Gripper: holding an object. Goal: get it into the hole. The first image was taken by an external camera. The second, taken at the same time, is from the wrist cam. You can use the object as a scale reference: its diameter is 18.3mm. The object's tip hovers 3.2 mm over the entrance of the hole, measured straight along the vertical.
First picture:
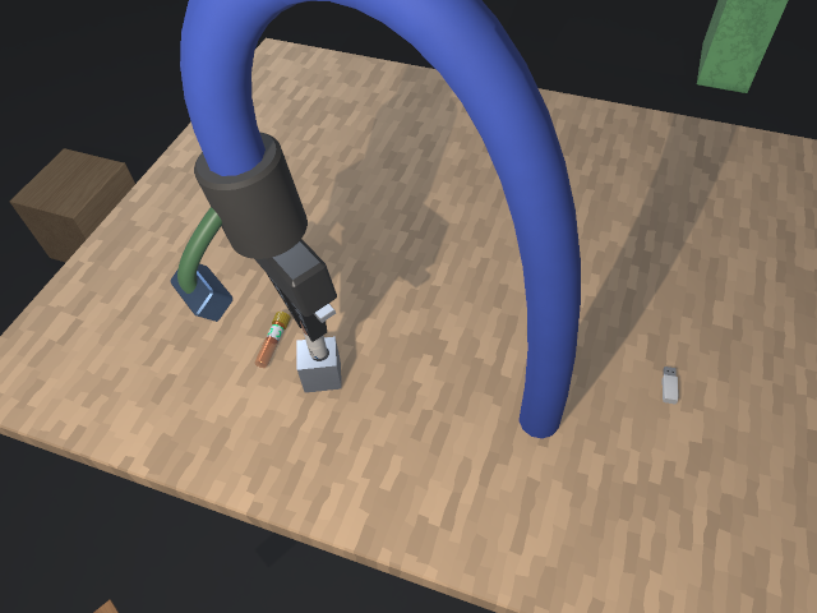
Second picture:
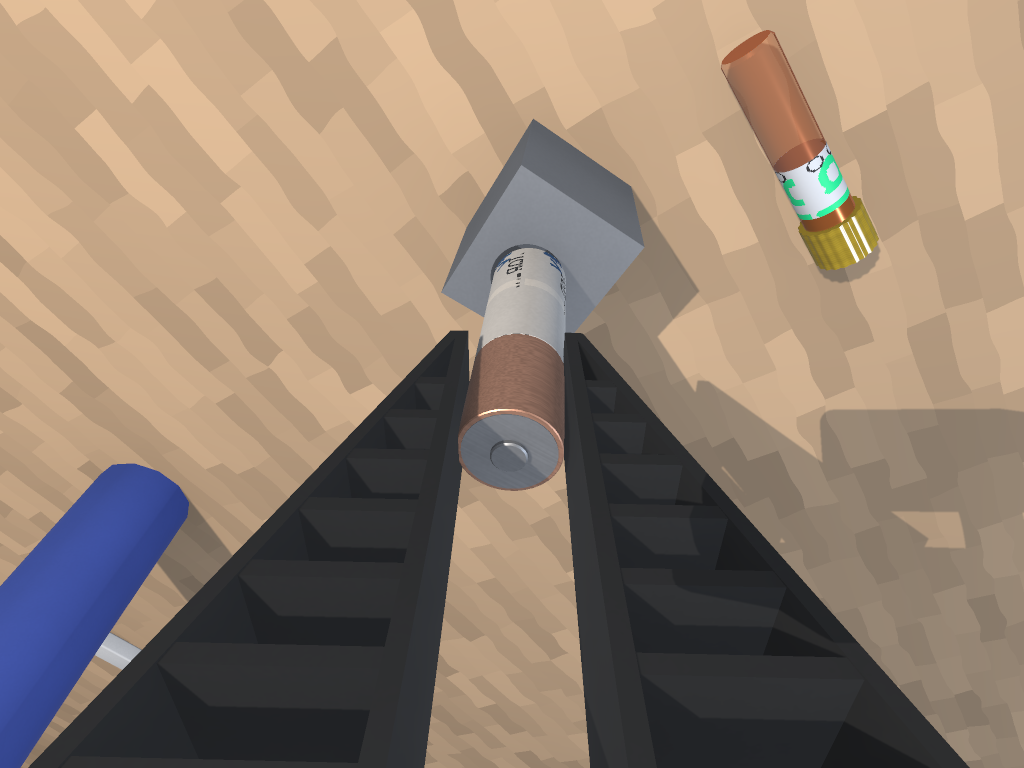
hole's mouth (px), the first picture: [320, 353]
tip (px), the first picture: [318, 351]
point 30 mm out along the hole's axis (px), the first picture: [315, 337]
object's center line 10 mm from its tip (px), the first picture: [316, 346]
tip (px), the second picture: [529, 281]
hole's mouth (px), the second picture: [527, 279]
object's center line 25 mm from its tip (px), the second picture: [523, 331]
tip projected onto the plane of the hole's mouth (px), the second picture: [530, 275]
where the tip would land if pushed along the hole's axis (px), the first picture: [318, 353]
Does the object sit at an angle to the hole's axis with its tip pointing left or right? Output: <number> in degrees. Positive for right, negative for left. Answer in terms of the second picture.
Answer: -1
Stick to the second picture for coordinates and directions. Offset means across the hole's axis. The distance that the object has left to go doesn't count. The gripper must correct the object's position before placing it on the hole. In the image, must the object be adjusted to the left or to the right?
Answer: To the left
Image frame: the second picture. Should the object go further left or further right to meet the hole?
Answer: left
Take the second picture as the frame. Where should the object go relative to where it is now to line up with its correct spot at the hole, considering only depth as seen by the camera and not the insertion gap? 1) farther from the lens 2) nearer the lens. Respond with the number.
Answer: 1
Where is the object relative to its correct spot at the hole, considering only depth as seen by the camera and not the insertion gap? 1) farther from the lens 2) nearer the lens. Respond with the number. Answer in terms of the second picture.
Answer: 2
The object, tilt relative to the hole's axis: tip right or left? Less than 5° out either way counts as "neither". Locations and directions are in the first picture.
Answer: neither
